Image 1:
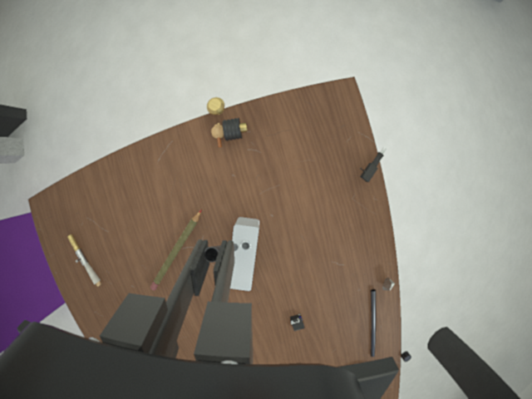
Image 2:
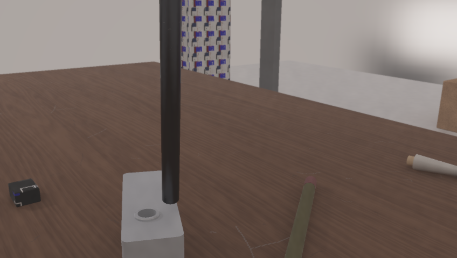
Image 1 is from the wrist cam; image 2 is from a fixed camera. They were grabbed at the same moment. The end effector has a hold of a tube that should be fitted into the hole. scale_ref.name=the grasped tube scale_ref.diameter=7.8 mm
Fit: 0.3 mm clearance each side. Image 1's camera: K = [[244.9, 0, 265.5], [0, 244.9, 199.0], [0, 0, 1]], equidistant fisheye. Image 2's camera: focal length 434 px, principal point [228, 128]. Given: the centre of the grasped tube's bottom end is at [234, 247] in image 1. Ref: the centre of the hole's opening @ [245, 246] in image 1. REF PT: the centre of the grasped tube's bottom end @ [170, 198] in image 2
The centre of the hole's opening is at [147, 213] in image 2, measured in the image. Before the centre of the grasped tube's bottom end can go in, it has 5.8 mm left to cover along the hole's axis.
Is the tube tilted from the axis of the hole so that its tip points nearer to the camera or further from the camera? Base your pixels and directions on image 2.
Further

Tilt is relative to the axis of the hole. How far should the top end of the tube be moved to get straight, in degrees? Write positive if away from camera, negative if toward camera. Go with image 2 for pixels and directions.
+17°

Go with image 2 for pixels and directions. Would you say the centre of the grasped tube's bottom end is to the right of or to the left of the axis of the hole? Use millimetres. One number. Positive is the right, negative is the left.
10.8

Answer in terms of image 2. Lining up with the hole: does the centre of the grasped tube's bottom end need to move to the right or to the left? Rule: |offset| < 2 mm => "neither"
Left
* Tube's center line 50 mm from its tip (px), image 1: [229, 248]
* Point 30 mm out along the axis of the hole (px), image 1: [243, 256]
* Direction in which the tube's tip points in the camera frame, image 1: [-0.04, 0.17, 0.99]
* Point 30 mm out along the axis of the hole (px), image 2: [143, 150]
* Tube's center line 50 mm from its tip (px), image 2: [170, 104]
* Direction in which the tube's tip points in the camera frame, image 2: [-0.07, 0.83, 0.55]
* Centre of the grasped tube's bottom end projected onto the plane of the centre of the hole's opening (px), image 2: [170, 209]
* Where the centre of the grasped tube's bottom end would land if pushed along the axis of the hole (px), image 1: [235, 245]

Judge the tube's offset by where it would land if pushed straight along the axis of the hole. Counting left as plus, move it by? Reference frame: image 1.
-10.6 mm

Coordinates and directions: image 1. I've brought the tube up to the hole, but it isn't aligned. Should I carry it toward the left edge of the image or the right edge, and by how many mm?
The right edge, 10.6 mm
